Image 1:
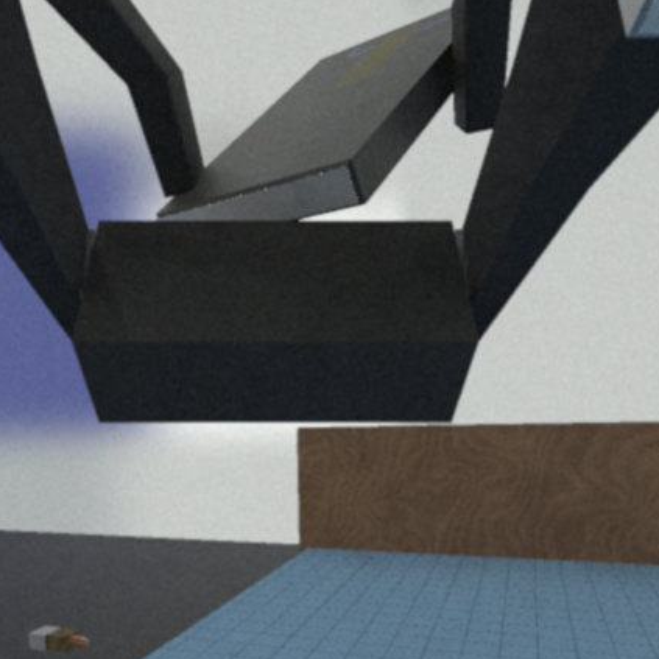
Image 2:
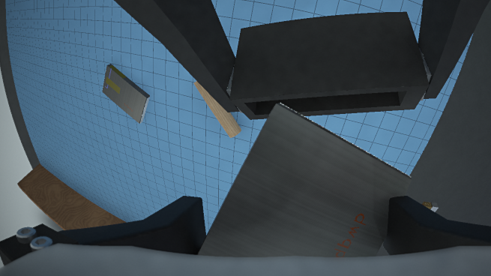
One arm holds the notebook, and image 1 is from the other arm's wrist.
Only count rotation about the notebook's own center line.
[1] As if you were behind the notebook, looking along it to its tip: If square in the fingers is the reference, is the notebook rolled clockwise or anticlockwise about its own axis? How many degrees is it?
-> 14° clockwise
